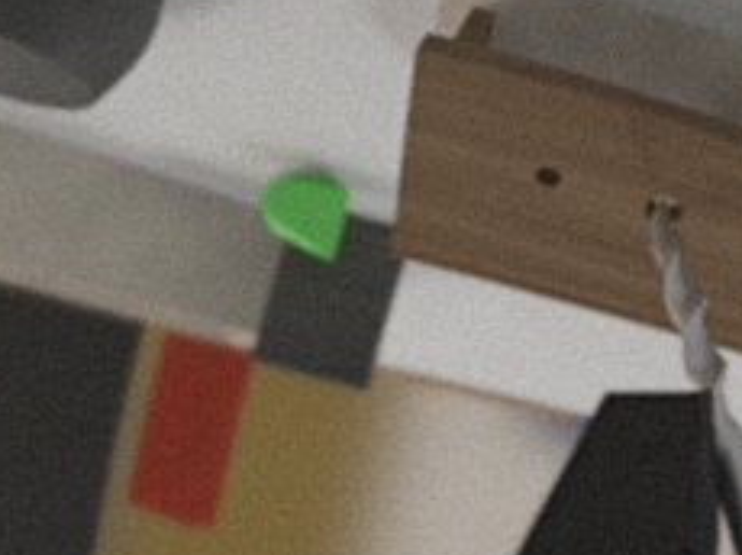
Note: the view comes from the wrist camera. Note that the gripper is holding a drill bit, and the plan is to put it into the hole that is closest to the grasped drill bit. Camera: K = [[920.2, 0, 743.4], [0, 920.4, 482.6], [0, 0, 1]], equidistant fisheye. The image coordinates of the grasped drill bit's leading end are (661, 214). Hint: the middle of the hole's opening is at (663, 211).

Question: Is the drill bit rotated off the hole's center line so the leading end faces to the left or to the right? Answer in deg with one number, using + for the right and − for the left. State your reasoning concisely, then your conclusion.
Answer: Leading end at (661, 214)
30 mm back along its center line: (714, 394)
If it were straight, that would be at (618, 430)
The difference has a component of 85.5 px to the right
At about 10.99 px/mm, that's 85.5 / 10.99 = 7.8 mm
Its tail end leans asin(7.8 / 30) = 15° that way, so its leading end points to the left
=> -15
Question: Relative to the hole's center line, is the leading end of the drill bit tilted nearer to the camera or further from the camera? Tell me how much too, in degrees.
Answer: 12 deg further
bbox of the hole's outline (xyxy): [644, 197, 681, 225]
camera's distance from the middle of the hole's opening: 10.8 cm
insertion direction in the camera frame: [0.08, -0.85, 0.53]
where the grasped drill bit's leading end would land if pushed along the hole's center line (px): (663, 202)
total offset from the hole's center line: 1.3 mm
